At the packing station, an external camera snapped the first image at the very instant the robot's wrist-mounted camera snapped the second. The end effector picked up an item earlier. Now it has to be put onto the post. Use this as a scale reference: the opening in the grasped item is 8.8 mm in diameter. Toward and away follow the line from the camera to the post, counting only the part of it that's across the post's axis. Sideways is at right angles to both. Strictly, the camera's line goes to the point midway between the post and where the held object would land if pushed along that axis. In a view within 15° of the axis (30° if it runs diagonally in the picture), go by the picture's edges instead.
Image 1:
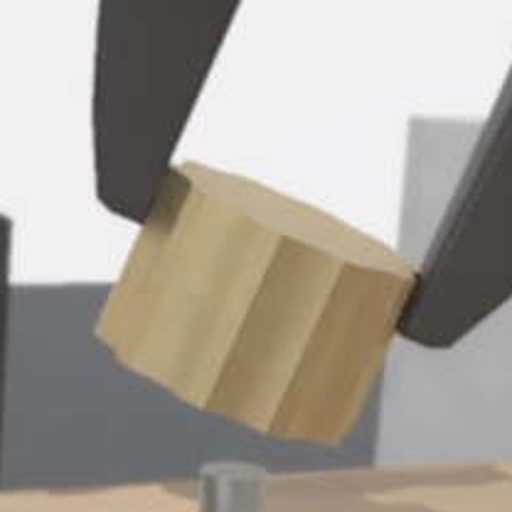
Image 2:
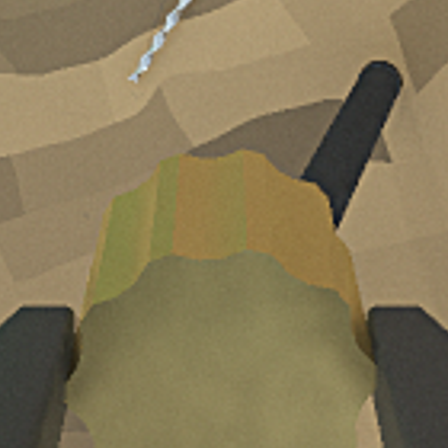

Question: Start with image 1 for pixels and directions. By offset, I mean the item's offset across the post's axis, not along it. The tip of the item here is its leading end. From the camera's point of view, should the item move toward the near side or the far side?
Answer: Toward the near side.
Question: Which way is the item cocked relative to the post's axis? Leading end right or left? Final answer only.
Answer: Left
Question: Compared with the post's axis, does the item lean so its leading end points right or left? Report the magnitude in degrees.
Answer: Left, 19°
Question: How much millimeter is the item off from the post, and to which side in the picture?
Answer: 2.4 mm to the left
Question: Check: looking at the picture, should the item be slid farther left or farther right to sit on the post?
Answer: Farther right
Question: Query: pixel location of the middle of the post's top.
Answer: (235, 470)
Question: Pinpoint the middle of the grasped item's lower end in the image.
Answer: (223, 382)
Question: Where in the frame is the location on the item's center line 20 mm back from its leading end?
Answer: (285, 246)
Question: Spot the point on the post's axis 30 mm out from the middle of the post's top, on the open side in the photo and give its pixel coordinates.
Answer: (254, 235)
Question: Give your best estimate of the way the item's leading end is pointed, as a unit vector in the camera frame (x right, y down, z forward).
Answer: [-0.42, 0.89, 0.18]
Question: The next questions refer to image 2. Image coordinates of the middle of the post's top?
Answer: (248, 337)
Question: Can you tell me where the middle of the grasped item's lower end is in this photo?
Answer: (220, 266)
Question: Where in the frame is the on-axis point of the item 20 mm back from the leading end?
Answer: (220, 363)
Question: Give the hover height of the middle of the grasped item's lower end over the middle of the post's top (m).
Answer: 0.0077 m
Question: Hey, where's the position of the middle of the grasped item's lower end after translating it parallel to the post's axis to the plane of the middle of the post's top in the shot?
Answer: (238, 239)
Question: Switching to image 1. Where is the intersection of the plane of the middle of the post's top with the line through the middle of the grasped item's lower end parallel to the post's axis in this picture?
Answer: (219, 438)
